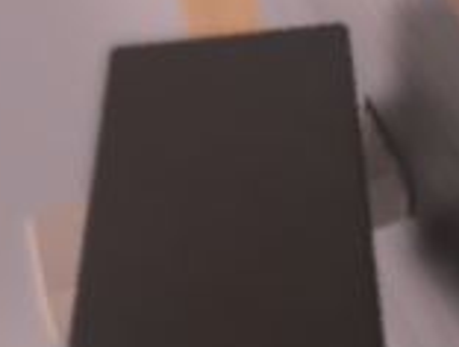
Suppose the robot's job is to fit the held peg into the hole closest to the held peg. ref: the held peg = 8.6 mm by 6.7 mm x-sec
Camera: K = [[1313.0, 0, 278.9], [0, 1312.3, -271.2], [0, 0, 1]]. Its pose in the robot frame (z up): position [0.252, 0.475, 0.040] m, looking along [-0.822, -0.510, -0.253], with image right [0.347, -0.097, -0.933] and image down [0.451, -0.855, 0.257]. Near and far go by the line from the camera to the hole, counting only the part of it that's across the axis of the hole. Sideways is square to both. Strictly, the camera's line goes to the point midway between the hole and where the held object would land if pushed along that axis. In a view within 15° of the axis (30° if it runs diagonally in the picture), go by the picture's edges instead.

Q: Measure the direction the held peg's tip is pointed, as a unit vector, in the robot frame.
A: [0.04, 0.03, -1.00]
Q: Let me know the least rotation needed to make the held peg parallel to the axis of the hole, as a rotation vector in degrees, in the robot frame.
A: [-2, 3, 0]
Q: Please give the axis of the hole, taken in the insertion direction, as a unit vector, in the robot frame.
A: [0.00, 0.00, -1.00]
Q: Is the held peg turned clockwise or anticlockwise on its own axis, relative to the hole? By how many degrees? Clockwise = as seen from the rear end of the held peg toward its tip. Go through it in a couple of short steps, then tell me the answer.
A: Across its tip, its midline runs from (366, 121) to (406, 198)
Matched to the hole, that would run from (366, 121) to (406, 199)
So it's rolled about 1° anticlockwise
So: 1° anticlockwise
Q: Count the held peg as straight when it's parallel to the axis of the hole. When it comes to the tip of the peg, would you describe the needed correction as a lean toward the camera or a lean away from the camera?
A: Away
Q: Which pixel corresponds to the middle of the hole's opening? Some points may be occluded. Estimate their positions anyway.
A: (389, 155)
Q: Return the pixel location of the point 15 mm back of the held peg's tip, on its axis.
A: (184, 229)
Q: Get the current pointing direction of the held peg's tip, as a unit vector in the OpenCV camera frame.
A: [0.94, -0.26, 0.20]
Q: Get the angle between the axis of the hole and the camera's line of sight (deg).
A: 76
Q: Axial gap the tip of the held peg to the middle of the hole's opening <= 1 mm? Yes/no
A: yes
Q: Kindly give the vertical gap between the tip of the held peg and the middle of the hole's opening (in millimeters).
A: 0.4
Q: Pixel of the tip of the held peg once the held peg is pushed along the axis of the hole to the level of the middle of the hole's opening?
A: (390, 157)
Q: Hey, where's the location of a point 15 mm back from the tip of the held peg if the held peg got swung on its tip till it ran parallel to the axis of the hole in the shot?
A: (186, 233)
